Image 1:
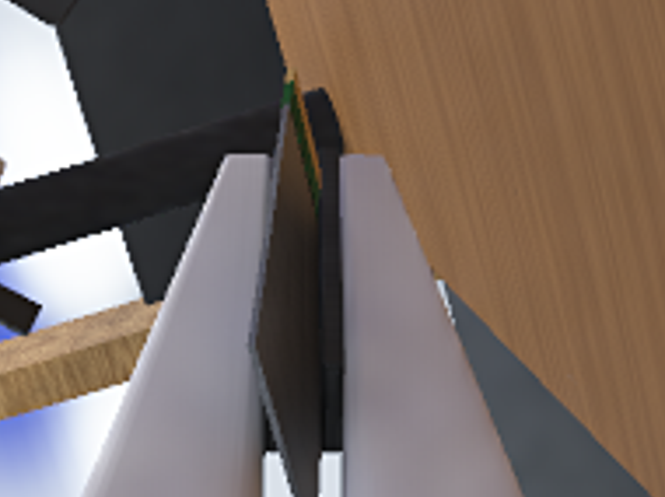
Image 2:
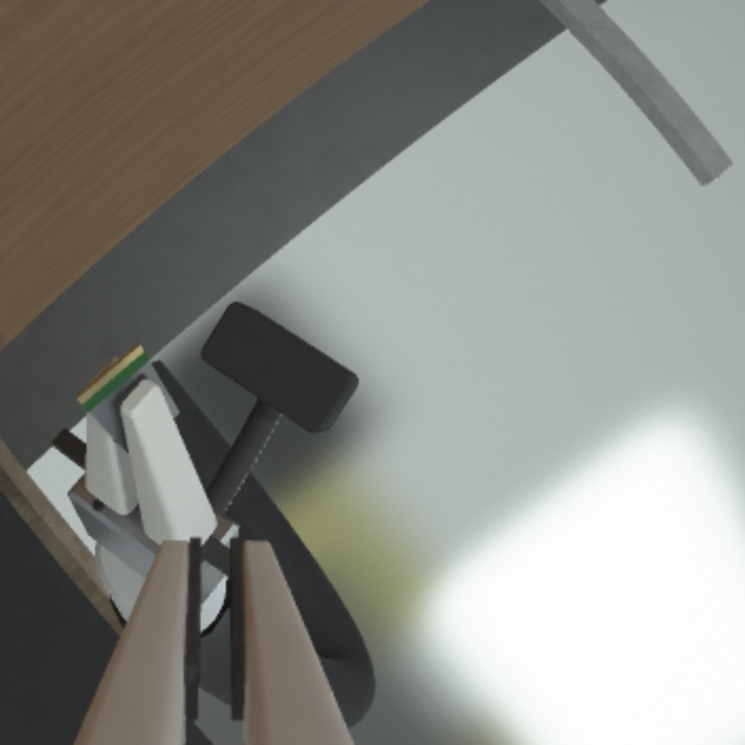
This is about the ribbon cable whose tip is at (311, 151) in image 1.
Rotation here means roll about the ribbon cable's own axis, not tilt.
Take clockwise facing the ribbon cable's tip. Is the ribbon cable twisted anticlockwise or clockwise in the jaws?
Clockwise
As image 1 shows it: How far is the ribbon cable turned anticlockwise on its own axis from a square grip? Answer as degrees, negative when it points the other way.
+13
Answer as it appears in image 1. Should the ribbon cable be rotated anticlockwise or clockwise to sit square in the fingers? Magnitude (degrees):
Clockwise, 13°
